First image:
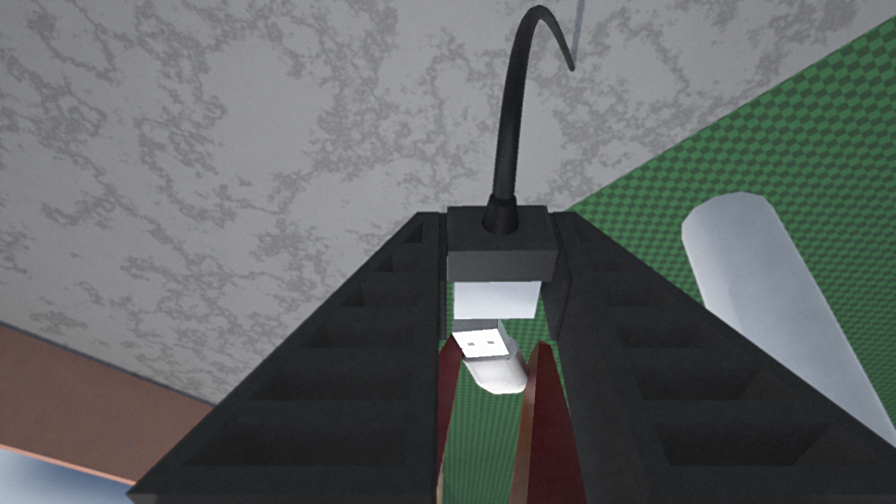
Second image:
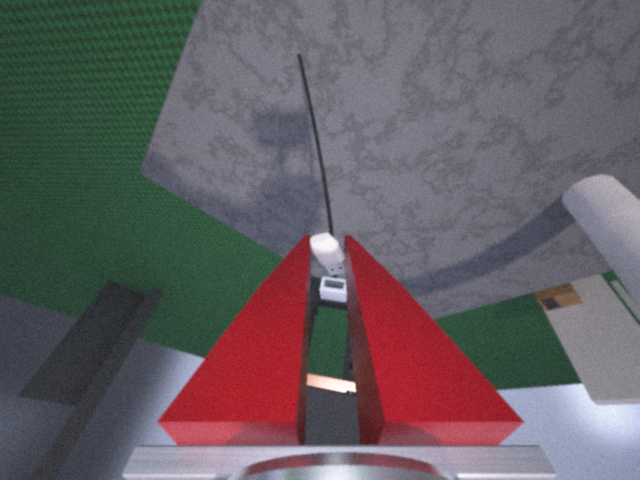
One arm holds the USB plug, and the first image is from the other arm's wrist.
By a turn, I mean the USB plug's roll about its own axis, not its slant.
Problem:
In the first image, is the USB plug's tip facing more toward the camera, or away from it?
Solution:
Toward
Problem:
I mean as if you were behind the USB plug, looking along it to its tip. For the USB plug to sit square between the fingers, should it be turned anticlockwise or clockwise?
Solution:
Anticlockwise
